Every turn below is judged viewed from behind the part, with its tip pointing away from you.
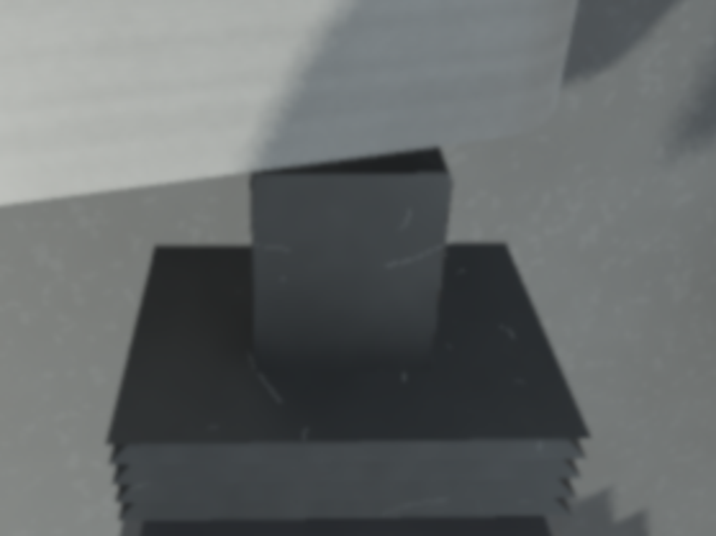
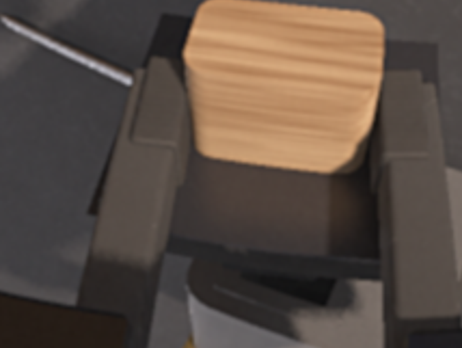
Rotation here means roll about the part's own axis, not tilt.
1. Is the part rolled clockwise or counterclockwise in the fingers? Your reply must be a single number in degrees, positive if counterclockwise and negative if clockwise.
-5
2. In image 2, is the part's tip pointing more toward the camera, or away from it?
away
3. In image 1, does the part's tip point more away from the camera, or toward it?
toward
